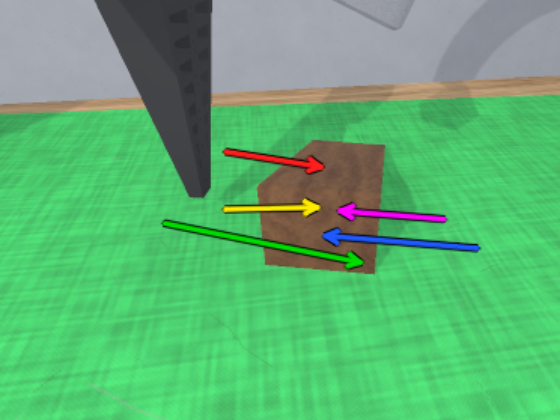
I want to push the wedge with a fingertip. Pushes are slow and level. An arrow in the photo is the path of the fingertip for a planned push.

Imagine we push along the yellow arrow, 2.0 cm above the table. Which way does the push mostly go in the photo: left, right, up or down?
right

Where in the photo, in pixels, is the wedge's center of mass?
(333, 190)

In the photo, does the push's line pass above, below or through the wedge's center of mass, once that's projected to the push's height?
Below it

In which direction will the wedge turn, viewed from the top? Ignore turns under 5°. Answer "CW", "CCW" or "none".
CCW
